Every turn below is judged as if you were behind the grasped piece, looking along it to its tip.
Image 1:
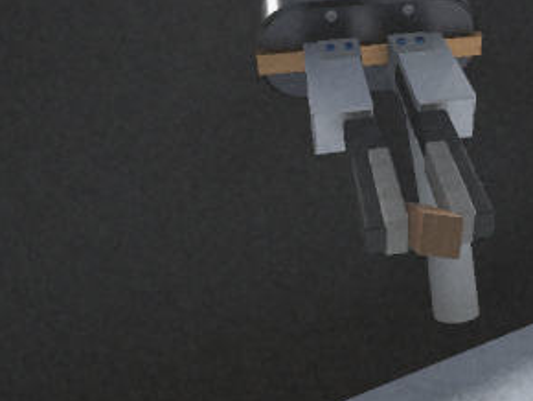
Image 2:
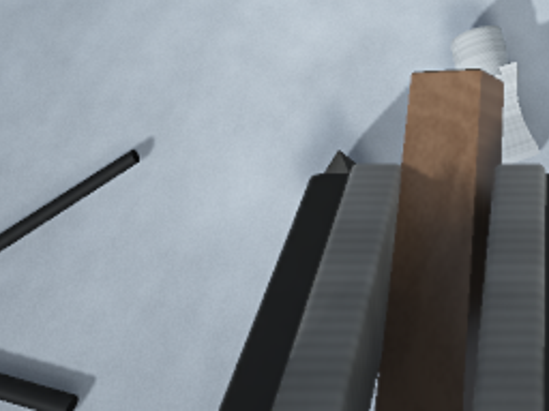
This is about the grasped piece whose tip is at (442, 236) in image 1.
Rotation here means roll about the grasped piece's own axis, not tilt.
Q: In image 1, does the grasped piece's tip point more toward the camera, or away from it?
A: Toward

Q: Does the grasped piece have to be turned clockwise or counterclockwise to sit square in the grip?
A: Clockwise
